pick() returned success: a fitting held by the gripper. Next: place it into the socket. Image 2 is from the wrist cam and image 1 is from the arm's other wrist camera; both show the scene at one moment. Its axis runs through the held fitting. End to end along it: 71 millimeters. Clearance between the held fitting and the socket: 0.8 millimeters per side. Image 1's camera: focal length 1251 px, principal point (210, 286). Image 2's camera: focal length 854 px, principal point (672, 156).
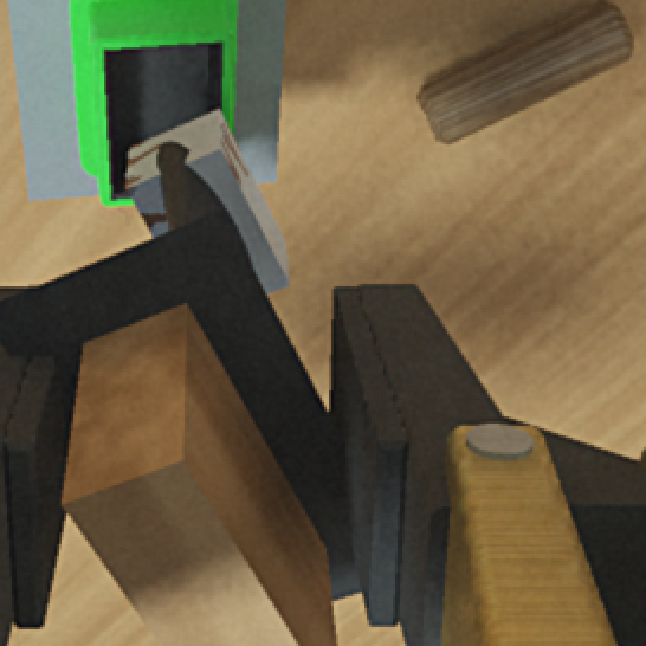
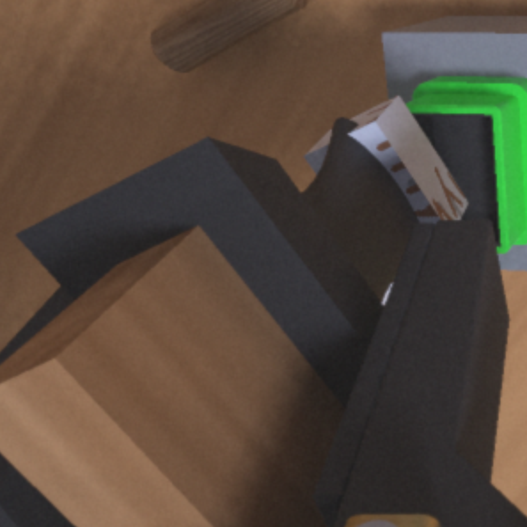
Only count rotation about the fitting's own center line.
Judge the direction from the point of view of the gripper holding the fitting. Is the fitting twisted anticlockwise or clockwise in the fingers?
Anticlockwise

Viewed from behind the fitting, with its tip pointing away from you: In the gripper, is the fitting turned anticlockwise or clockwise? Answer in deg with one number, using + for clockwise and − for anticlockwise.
-25

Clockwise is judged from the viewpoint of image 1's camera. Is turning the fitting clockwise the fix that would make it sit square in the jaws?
Yes
